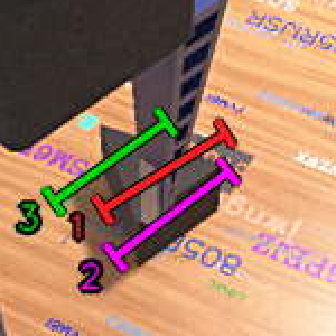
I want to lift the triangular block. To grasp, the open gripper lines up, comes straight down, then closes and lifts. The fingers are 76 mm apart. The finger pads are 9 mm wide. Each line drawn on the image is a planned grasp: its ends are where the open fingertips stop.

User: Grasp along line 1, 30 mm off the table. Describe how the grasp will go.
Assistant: It's held firmly, and lifts cleanly.
